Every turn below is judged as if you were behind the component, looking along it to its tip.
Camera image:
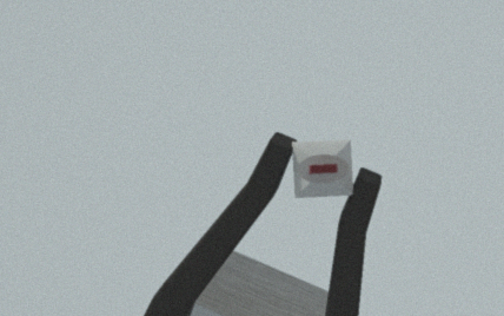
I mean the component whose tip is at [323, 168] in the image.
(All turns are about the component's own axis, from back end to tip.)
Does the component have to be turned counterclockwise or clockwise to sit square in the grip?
counterclockwise
